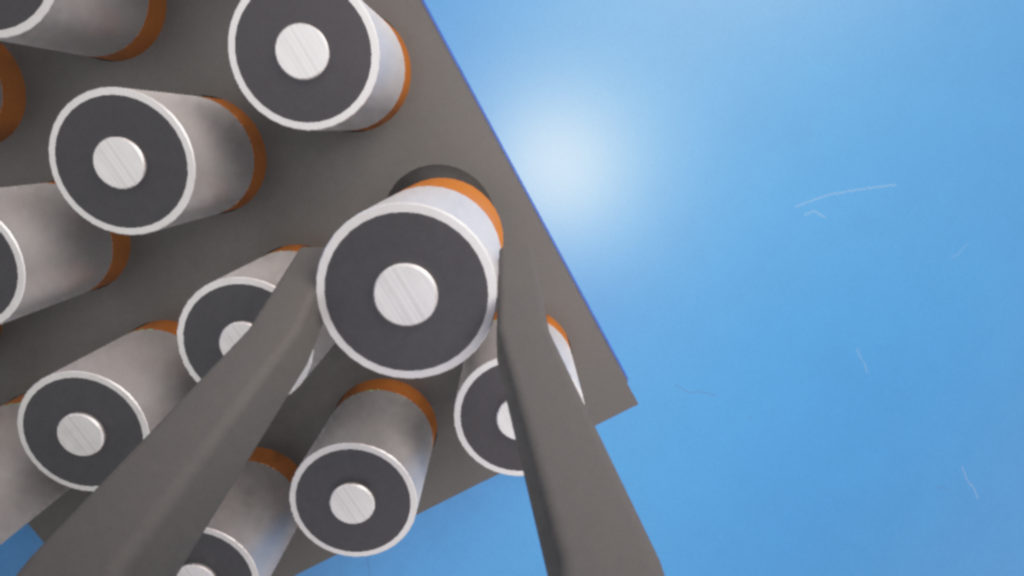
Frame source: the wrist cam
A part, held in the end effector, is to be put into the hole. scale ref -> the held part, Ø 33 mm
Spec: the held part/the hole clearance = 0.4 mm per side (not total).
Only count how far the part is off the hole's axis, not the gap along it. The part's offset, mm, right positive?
2.9 mm

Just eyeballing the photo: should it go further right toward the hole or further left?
It should go further left.

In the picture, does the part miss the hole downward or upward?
It misses downward in the picture.

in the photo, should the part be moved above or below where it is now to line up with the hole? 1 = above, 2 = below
1

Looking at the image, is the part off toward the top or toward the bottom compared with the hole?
It's off toward the bottom of the image.
